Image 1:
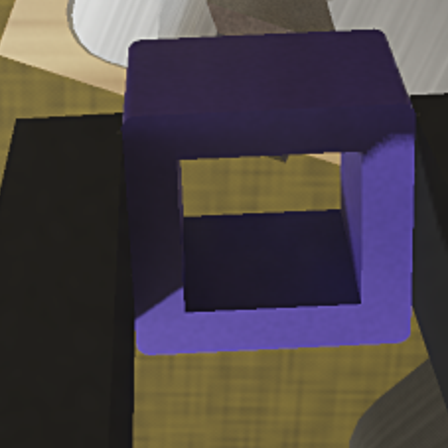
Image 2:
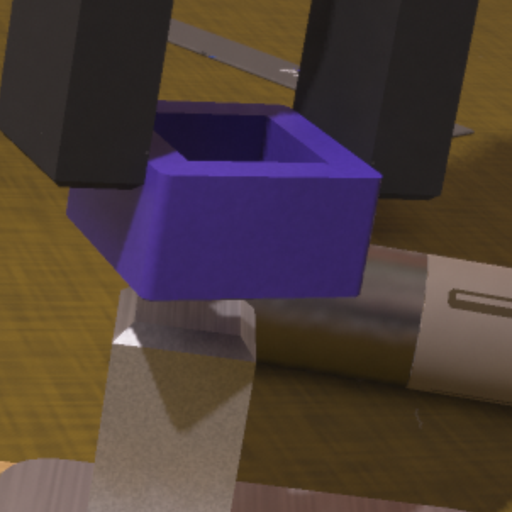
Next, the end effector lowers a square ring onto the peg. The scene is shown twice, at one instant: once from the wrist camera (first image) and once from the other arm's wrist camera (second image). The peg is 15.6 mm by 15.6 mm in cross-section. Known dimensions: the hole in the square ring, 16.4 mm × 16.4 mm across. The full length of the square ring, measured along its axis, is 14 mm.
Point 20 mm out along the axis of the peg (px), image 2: (216, 139)
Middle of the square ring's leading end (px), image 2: (210, 255)

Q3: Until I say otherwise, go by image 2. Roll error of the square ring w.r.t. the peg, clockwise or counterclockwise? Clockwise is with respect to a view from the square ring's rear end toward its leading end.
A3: Counterclockwise

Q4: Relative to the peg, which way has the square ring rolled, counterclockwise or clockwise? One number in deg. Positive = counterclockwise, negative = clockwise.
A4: +23
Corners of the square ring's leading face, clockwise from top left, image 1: (127, 38), (386, 26), (383, 243), (141, 255)
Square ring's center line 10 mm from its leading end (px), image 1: (268, 207)
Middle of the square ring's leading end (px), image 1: (260, 145)
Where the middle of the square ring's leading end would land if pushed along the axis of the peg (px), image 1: (255, 107)

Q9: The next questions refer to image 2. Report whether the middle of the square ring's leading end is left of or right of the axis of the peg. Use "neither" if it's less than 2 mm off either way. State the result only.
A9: neither

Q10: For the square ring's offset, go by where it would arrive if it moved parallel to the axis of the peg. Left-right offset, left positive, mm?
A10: -1 mm

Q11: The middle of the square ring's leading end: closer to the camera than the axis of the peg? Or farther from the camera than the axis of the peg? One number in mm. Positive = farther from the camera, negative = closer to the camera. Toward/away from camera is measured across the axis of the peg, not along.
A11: -1
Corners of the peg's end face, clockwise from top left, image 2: (139, 282), (240, 296), (240, 335), (134, 321)
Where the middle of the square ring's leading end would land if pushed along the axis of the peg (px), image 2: (200, 314)
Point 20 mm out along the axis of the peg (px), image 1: (262, 213)
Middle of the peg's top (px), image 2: (188, 308)
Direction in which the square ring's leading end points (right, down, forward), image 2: [-0.17, 0.95, 0.26]
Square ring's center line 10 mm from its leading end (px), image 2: (223, 169)
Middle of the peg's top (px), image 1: (248, 94)
